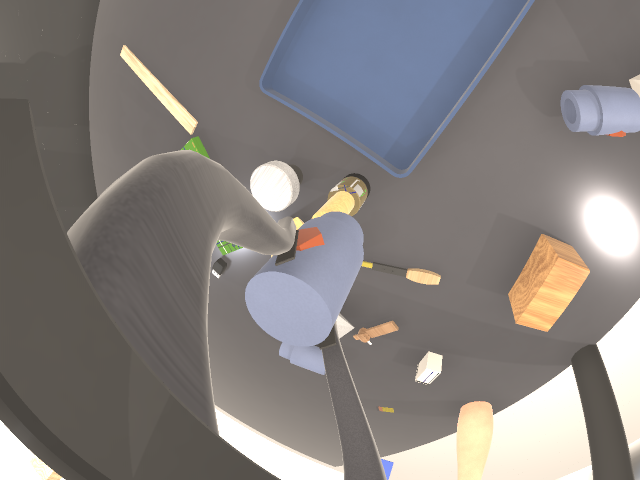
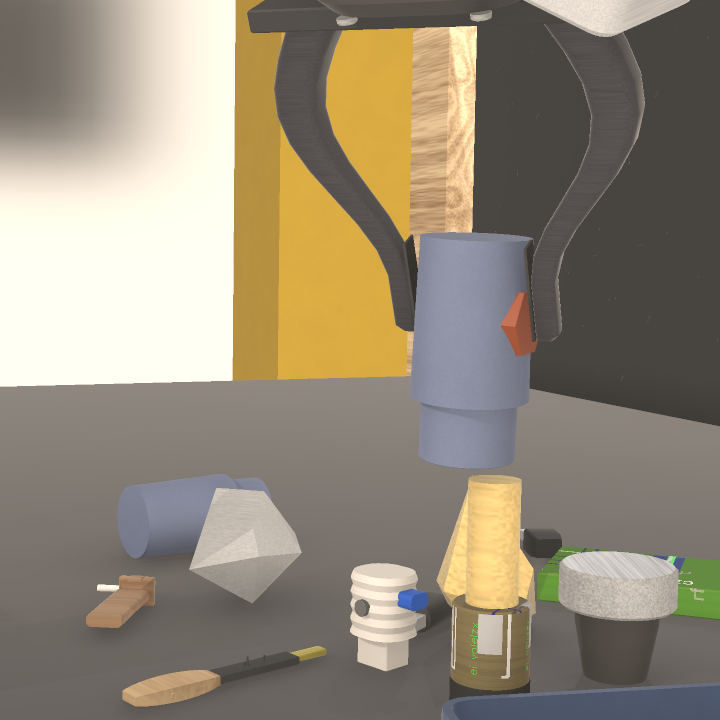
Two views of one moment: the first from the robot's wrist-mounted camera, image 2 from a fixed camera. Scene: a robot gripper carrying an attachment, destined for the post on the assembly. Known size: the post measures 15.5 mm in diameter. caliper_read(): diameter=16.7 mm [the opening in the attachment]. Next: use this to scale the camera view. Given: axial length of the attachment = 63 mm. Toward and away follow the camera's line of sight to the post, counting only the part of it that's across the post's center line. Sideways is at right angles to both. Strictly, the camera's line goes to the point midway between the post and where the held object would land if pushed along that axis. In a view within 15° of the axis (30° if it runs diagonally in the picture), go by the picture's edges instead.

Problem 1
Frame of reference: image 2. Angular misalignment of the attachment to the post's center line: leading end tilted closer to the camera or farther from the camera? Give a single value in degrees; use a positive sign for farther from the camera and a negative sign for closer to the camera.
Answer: 5
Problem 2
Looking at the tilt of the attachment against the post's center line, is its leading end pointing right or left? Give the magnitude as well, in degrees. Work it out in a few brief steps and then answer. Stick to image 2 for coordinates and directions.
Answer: Leading end at (466, 457)
50 mm back along its center line: (474, 283)
If it were straight, that would be at (470, 281)
The difference has a component of 4.1 px right
At about 3.58 px/mm, that's 4.1 / 3.58 = 1.1 mm
Its back end leans asin(1.1 / 50) = 1° that way, so its leading end points left
=> 1° left
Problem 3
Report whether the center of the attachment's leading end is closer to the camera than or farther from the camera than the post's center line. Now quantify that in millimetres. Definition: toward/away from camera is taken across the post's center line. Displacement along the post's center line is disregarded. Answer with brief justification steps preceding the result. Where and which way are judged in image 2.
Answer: Image 2: leading end at (466, 457), post at (494, 479)
Image 1: leading end at (337, 236), post at (324, 224)
Let g be the gap along the axis, d the offset away from image 2's camera, and s the offset to the right in image 2
s ≈ -8.3 mm
In image 2 it looks 6.1 mm out along the axis: 0.98 g + 0.17 d = 6.1
In image 1 it looks 0.0 mm out along the axis: 0.55 g + 0.82 d - 0.17 s = 0.0
Solving: g = 7.4 mm, d = -6.7 mm
=> 6.7 mm closer
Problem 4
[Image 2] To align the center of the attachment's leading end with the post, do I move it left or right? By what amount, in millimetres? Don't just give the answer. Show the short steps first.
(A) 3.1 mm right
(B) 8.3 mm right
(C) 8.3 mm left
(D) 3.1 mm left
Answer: Leading end at (466, 457), post at (494, 479)
Gap along the axis ≈ 7.4 mm
Pushed straight on, it lands at (465, 482)
Its miss has a component of 29.0 px left
Scale that way ≈ 3.48 px/mm
Offset = 29.0 / 3.48 = 8.3 mm
=> B
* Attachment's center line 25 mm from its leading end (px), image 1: (322, 258)
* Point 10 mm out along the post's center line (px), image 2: (495, 445)
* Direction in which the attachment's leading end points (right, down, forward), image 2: [-0.03, 0.98, 0.17]
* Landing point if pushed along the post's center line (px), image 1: (342, 230)
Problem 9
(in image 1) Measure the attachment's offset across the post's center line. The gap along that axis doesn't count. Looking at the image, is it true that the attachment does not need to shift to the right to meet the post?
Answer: Yes
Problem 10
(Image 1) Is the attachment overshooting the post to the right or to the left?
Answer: right
